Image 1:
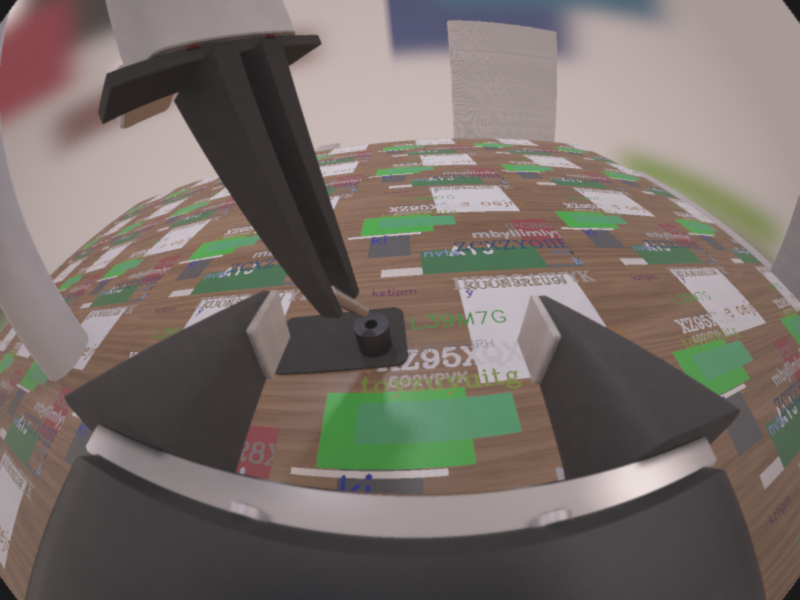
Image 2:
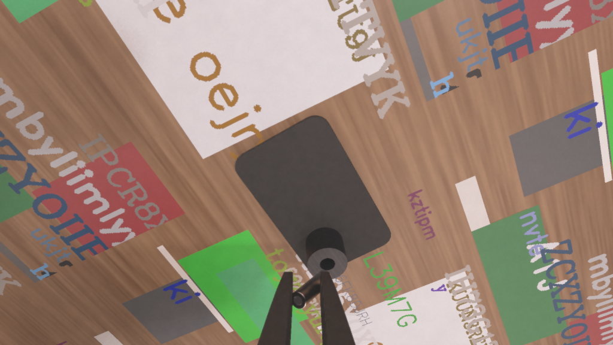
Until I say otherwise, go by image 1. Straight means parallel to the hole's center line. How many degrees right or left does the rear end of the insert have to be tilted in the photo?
33° right.
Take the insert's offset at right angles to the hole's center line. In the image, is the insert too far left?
Yes
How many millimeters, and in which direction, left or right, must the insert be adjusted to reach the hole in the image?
2.2 mm, right
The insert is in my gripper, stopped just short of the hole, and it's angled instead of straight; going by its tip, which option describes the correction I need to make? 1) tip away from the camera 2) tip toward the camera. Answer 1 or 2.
2
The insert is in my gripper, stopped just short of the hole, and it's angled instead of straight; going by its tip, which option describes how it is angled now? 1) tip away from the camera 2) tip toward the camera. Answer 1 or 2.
1
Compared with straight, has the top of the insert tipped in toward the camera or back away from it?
It has tipped 15 degrees in toward the camera.
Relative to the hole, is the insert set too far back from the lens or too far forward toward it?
Too far forward toward the lens, 1.1 mm.
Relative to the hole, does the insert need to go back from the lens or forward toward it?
Back from the lens, 1.1 mm.
